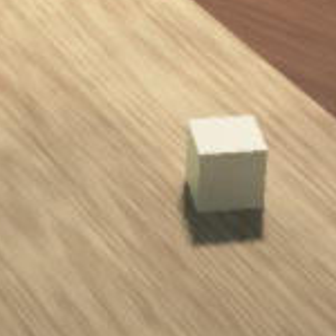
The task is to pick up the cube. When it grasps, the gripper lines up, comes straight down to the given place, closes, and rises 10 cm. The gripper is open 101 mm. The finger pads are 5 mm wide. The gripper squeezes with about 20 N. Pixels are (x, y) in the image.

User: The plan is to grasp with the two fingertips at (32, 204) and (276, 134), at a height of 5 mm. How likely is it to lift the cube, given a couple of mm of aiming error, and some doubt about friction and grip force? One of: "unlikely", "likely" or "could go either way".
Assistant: unlikely
